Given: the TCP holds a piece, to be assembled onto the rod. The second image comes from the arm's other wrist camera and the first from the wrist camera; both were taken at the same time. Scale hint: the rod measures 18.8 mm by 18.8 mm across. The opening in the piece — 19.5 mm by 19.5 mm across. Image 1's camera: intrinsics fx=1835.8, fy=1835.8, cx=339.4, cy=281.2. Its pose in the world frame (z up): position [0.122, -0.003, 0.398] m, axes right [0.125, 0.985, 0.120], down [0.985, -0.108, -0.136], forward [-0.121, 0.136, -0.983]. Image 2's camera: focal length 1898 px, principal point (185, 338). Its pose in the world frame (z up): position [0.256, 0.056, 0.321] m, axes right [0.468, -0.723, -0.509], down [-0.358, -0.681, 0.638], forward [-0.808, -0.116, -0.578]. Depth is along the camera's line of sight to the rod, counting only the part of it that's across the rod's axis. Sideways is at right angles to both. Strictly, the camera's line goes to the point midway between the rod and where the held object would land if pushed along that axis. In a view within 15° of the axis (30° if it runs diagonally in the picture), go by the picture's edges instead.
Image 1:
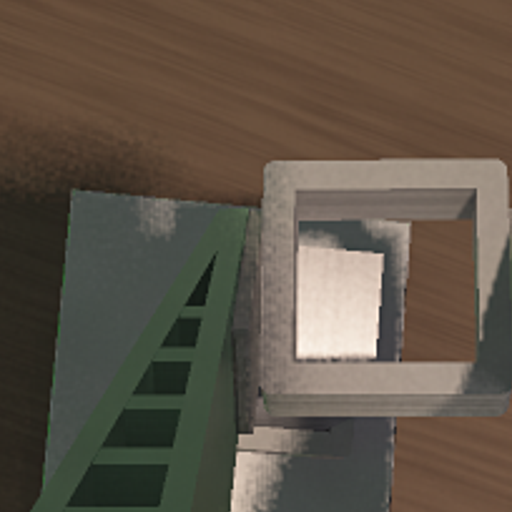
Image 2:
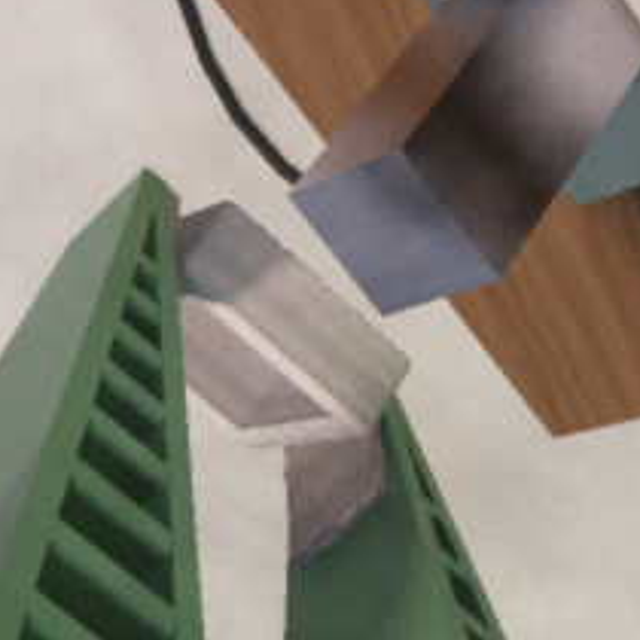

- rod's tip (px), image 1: (300, 323)
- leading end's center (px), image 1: (385, 302)
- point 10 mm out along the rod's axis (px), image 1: (309, 313)
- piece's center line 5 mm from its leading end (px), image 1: (385, 286)
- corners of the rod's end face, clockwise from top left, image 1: (229, 239), (383, 253), (371, 407), (216, 394)
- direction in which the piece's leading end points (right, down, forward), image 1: [0.03, 0.34, 0.94]
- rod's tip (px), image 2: (390, 236)
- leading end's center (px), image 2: (260, 299)
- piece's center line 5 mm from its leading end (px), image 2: (236, 336)
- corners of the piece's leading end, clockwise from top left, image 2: (115, 239), (230, 196), (418, 364), (286, 387)
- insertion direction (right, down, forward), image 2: [0.51, -0.64, 0.58]
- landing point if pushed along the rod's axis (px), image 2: (347, 187)
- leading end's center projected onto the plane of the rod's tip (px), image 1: (362, 322)
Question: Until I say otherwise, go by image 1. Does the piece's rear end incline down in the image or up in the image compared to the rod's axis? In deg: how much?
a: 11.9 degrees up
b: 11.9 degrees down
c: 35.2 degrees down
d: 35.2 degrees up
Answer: a
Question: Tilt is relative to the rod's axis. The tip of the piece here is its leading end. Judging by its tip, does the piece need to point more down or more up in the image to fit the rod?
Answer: up
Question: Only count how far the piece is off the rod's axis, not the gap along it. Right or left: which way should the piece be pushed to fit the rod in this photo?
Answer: It should be pushed to the left.
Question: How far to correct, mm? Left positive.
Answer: 7 mm
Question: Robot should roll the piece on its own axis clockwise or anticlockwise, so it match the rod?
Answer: clockwise
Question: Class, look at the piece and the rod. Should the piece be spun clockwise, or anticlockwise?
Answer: clockwise
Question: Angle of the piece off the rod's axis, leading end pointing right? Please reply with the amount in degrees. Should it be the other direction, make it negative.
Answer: 8.2
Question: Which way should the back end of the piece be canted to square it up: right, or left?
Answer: It should be canted right.
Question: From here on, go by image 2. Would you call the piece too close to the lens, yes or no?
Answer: Yes
